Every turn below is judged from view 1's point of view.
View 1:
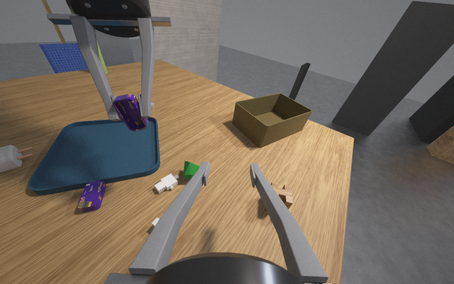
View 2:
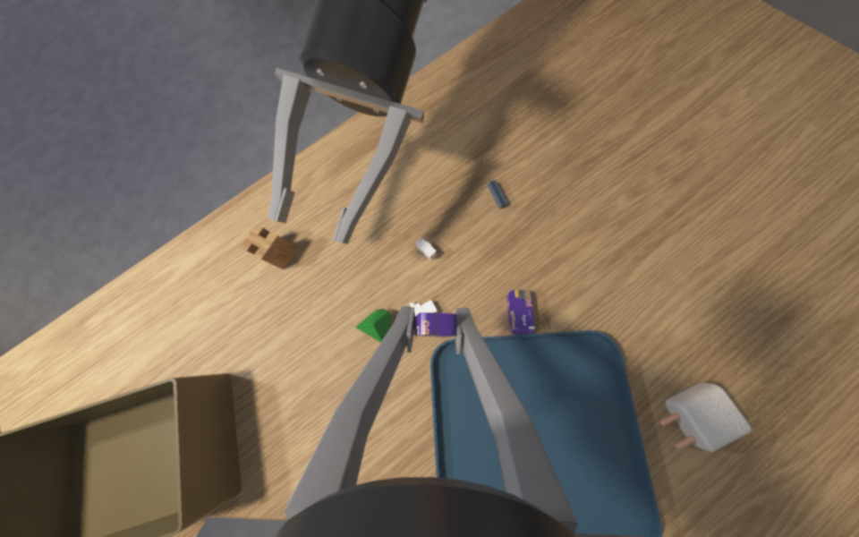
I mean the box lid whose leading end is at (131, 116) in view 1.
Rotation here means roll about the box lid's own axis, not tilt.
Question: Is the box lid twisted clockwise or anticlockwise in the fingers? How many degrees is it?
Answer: 8 degrees anticlockwise
